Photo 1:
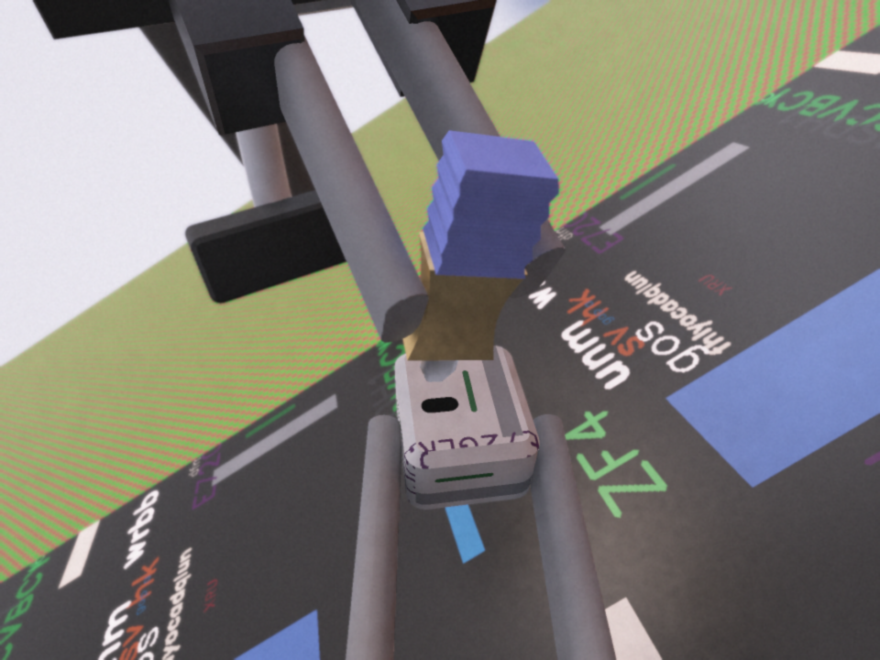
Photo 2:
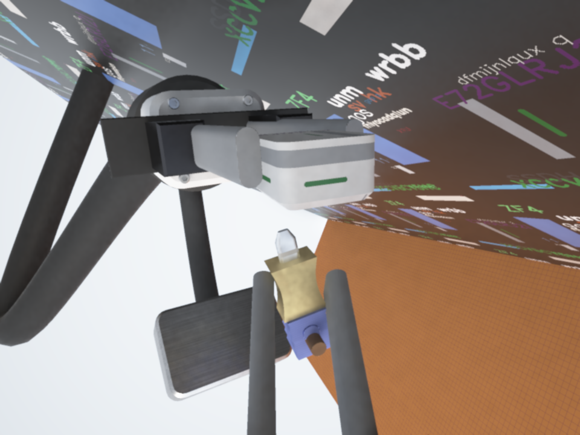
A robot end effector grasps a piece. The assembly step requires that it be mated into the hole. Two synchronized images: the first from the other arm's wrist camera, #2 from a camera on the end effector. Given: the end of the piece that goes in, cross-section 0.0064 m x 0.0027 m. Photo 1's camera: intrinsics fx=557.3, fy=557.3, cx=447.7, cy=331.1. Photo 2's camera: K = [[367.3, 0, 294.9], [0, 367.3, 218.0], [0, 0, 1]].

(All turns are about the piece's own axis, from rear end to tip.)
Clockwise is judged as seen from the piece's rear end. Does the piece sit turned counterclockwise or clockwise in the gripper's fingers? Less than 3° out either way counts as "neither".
Clockwise
